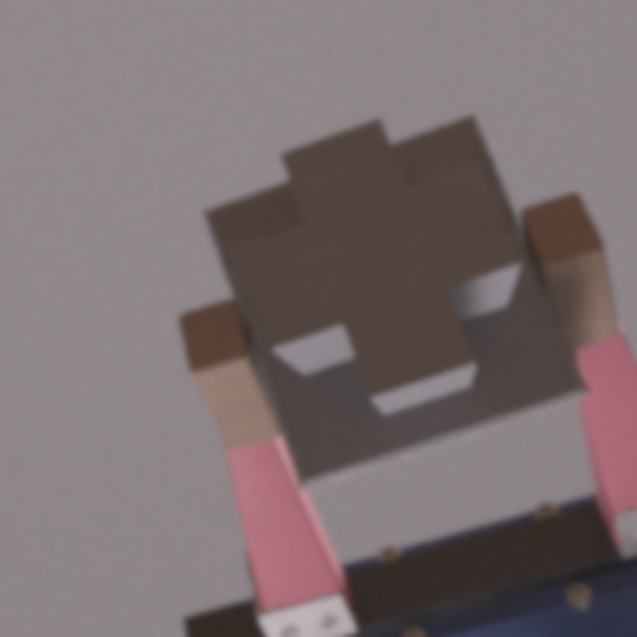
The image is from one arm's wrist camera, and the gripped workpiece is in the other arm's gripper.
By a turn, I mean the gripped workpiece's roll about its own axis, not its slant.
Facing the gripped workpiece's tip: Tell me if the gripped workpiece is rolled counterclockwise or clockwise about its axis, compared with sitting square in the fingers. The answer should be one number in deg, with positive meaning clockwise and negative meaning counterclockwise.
-2
